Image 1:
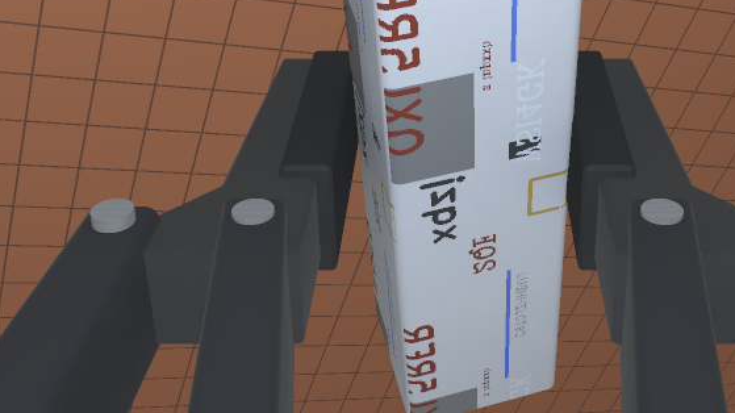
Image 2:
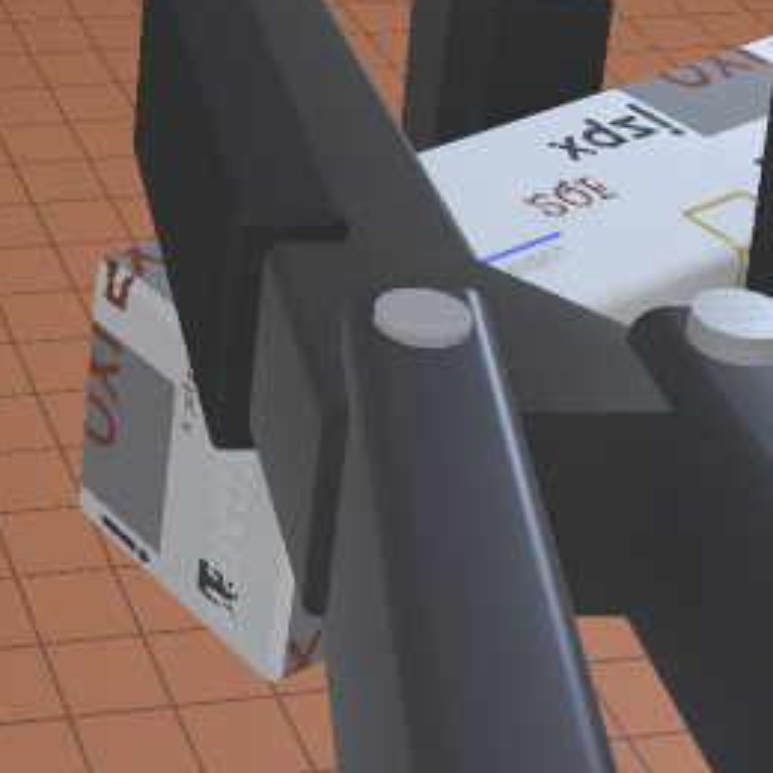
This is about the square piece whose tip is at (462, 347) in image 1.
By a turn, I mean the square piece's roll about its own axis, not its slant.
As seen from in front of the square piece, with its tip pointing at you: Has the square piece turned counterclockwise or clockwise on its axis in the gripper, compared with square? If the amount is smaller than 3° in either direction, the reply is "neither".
clockwise
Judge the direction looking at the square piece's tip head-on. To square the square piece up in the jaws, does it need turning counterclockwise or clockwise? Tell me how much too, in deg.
counterclockwise, 17°
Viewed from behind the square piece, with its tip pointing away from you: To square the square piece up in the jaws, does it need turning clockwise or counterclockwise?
clockwise
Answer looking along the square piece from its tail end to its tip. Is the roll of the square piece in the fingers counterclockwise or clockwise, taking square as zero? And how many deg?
counterclockwise, 17°
